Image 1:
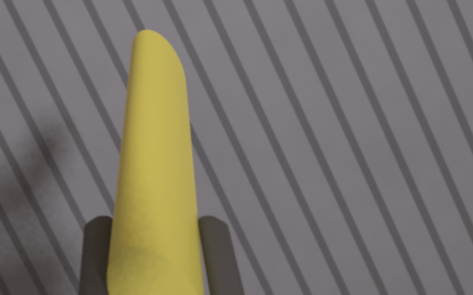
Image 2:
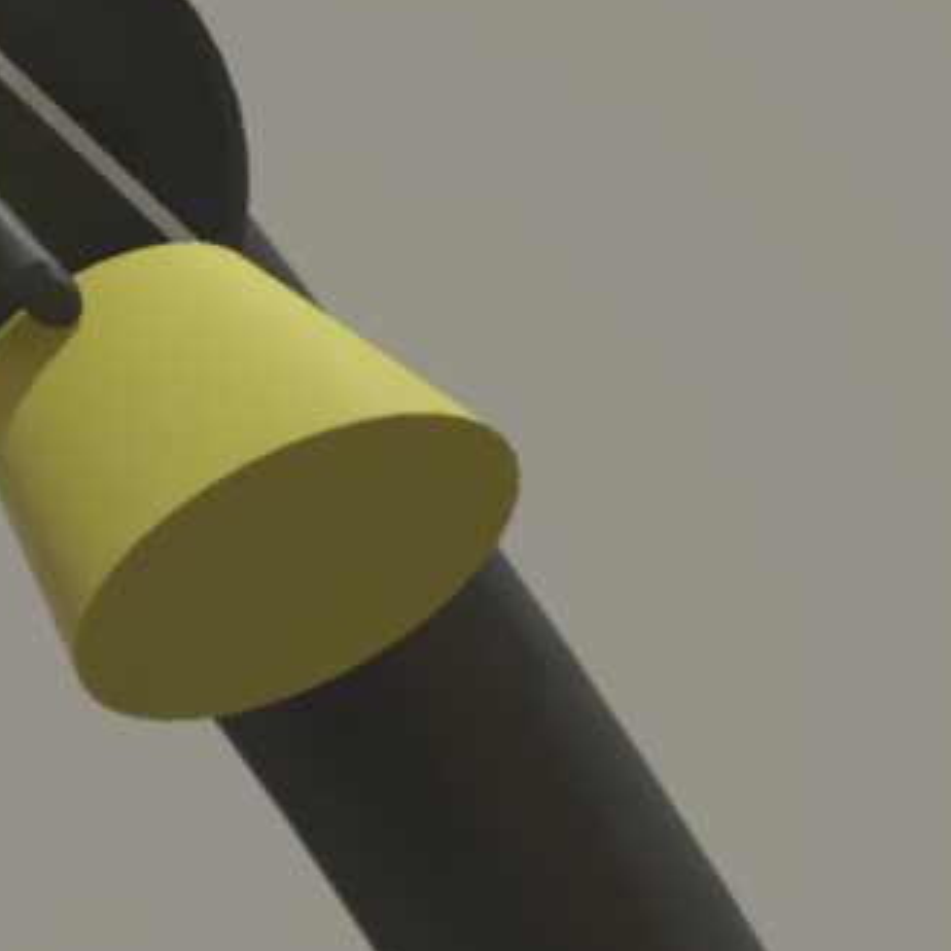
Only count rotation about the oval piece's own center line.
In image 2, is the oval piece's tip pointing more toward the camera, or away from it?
toward
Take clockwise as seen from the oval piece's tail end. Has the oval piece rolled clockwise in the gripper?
no
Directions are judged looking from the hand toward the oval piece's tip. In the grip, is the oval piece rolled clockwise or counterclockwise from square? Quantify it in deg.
counterclockwise, 20.6°
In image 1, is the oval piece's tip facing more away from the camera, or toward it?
away
